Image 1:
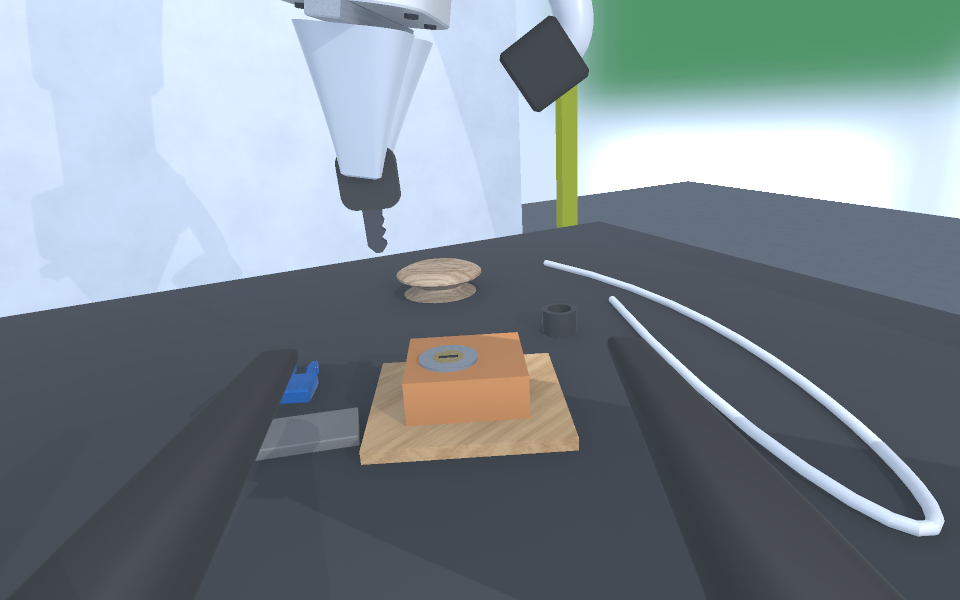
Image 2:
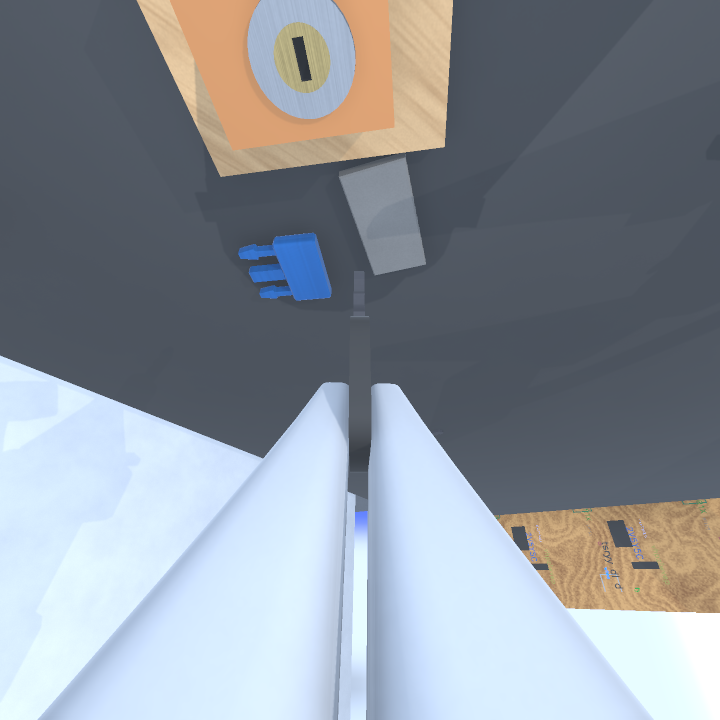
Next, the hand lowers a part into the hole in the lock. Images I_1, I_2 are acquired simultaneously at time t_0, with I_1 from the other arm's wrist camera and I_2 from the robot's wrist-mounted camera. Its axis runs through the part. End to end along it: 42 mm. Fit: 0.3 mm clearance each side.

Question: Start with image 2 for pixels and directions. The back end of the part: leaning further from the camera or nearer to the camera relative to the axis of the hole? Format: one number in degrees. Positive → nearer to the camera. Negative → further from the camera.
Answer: -2
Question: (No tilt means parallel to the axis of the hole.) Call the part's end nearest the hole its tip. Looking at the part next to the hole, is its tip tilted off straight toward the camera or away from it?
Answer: Its tip is tilted off toward the camera.
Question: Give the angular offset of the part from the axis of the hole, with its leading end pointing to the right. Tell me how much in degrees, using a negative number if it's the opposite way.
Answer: -2
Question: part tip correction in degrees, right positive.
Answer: 2
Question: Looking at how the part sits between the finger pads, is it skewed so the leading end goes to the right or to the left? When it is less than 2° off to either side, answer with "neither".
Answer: neither
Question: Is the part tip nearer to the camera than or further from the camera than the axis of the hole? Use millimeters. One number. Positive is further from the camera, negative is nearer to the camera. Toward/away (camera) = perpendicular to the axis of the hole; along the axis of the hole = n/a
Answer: 19
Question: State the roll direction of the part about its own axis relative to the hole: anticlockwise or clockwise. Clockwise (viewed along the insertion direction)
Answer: clockwise
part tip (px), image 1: [379, 252]
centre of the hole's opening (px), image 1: [448, 356]
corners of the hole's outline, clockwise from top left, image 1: [438, 355], [458, 354], [458, 357], [438, 358]
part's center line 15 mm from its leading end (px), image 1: [374, 216]
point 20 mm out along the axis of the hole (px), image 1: [445, 315]
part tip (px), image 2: [358, 274]
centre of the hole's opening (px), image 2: [302, 59]
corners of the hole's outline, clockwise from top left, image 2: [291, 38], [302, 36], [312, 80], [301, 81]
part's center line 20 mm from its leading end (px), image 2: [359, 349]
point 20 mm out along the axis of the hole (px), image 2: [292, 92]
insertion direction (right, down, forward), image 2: [0.02, -0.84, 0.55]
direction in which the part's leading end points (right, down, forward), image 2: [0.00, -0.86, 0.51]
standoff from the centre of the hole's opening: 54 mm
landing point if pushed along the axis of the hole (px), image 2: [362, 151]
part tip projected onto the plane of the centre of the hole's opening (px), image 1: [392, 371]
